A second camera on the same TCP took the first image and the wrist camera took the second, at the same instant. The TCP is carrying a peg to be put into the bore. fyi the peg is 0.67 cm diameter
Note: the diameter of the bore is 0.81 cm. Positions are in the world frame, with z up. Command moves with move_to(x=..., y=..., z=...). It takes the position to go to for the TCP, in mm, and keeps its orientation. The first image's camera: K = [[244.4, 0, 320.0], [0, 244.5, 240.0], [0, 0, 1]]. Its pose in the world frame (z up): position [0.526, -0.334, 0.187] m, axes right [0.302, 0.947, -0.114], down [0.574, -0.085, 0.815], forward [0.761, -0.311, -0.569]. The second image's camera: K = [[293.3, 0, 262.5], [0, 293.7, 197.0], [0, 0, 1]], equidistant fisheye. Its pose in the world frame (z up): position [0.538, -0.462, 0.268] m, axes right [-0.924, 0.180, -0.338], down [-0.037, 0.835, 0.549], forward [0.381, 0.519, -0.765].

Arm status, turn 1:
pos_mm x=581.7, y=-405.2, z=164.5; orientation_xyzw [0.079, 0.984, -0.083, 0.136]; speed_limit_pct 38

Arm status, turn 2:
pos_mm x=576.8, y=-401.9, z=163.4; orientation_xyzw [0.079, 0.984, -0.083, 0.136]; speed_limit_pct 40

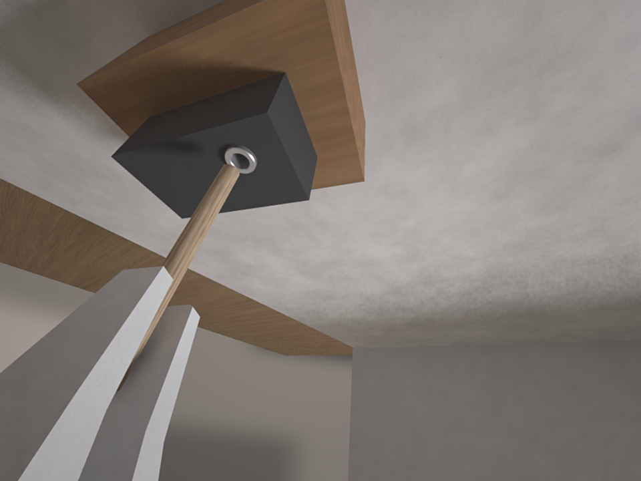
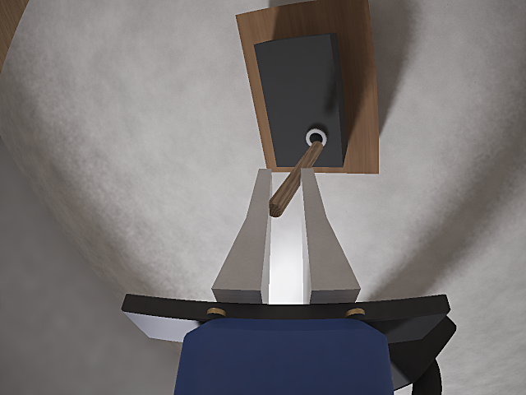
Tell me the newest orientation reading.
[0.079, 0.984, -0.083, 0.136]

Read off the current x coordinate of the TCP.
576.8

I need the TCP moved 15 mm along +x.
move_to(x=591.8, y=-401.9, z=163.4)
